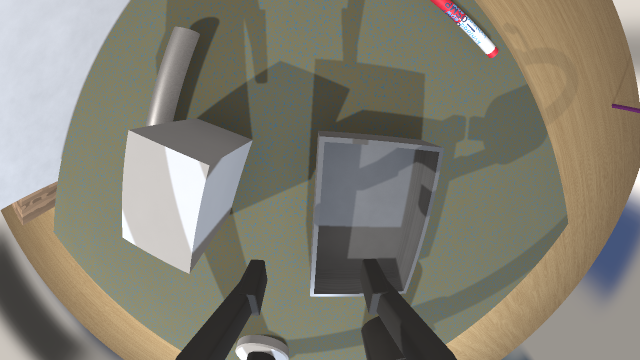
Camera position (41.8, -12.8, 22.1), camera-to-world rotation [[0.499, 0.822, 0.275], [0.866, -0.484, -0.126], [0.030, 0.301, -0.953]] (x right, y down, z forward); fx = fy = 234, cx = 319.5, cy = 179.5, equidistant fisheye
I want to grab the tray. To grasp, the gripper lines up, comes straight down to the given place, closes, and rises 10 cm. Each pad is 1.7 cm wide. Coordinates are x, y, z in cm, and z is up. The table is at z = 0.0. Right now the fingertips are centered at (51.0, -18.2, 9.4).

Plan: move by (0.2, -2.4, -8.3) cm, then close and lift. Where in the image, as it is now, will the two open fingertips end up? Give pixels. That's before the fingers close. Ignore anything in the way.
(262, 229) and (326, 229)

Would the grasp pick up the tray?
Yes.

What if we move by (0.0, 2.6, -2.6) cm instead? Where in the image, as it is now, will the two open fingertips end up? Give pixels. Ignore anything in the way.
(299, 236) and (384, 234)

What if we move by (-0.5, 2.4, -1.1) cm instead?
(292, 243) and (385, 241)

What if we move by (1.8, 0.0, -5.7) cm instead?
(287, 245) and (358, 244)

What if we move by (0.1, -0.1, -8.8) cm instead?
(280, 217) and (344, 216)

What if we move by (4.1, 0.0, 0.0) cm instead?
(298, 305) and (382, 301)

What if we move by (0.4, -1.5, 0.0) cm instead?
(253, 281) and (344, 282)

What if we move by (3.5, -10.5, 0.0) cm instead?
(204, 328) and (270, 336)

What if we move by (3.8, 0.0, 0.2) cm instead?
(295, 304) and (380, 300)
